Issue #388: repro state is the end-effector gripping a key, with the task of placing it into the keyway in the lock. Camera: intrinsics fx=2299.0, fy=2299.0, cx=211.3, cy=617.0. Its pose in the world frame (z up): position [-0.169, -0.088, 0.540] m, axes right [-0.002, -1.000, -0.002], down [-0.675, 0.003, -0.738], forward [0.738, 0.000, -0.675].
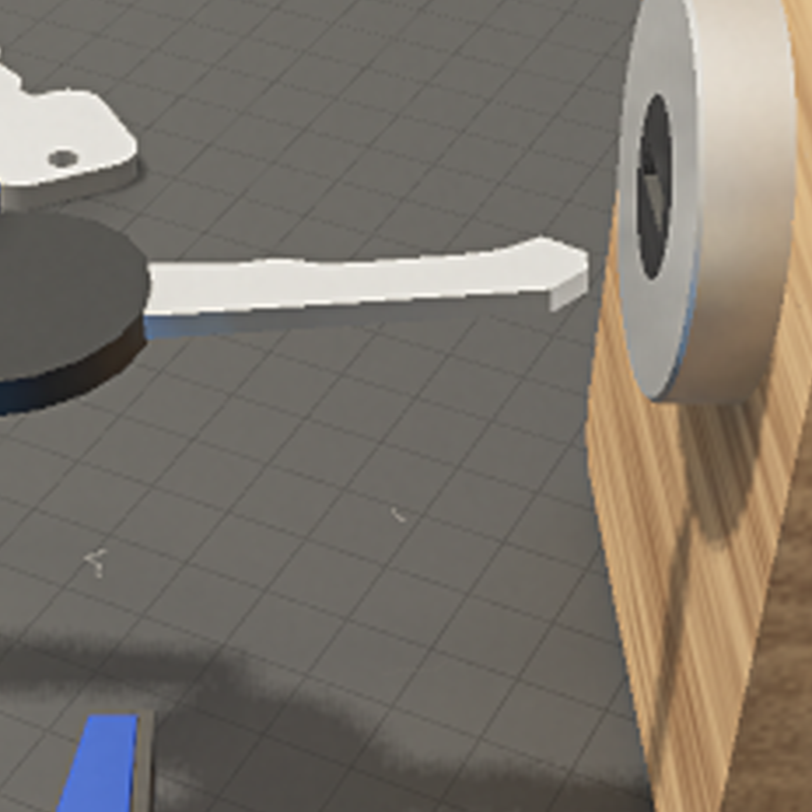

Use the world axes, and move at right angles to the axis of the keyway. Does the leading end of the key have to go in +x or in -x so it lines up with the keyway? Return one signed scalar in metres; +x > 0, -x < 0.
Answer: -0.0004
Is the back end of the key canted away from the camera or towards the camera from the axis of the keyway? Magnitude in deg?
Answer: 4° away
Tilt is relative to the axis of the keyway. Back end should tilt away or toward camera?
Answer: toward
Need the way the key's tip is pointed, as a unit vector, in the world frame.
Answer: [-0.02, -1.00, 0.09]
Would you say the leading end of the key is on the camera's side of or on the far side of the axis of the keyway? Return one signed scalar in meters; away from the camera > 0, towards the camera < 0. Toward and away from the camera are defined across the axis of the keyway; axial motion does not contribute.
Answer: +0.0044
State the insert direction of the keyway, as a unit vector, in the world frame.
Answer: [0.00, -1.00, 0.00]
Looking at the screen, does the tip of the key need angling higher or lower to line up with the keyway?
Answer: Lower
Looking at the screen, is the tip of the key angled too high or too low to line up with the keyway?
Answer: Too high
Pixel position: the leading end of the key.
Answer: (586, 271)
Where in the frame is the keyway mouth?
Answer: (654, 187)
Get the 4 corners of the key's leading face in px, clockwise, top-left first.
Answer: (585, 252), (588, 267), (587, 291), (584, 275)
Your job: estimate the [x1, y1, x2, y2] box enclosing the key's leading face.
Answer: [584, 252, 588, 291]
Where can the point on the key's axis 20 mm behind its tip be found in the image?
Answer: (319, 289)
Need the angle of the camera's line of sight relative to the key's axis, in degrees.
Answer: 85
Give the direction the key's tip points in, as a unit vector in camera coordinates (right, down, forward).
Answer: [1.00, -0.05, -0.08]
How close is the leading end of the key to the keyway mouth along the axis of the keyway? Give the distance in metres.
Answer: 0.0041 m
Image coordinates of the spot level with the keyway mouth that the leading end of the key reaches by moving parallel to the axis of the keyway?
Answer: (640, 271)
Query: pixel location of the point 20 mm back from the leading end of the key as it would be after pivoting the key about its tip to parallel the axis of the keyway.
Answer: (319, 272)
